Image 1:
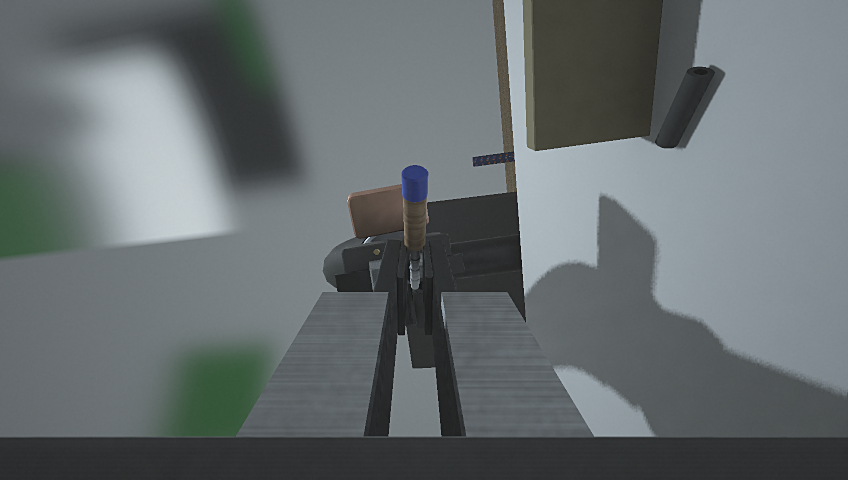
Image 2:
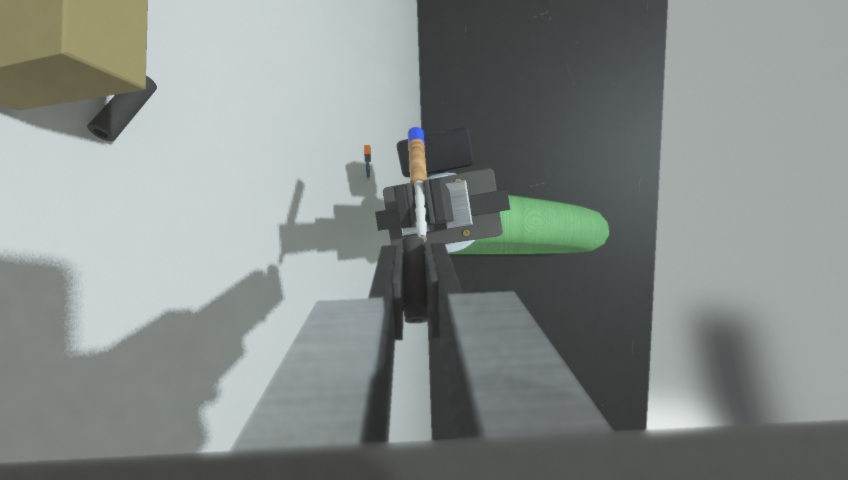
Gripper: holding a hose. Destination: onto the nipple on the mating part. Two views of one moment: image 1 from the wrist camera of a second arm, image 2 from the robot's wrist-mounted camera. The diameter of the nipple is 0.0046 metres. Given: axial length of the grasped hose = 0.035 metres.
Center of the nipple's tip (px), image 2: [422, 236]
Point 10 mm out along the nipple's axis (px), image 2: [423, 256]
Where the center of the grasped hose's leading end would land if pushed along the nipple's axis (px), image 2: [412, 235]
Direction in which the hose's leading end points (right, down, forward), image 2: [-0.04, -0.87, 0.50]
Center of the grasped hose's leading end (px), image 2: [413, 240]
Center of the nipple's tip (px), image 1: [414, 286]
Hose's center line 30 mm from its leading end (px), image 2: [416, 308]
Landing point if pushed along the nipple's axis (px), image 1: [422, 282]
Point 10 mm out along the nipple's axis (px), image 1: [414, 297]

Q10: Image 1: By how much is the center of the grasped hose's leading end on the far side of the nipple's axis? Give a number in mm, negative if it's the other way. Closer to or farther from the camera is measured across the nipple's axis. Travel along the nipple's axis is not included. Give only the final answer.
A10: 2.3

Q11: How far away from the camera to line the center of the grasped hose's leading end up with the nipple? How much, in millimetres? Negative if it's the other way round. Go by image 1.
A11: -2.3

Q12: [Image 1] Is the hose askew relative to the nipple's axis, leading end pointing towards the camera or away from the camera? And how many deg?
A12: 0°
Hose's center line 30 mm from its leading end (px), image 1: [421, 316]
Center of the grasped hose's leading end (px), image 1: [422, 285]
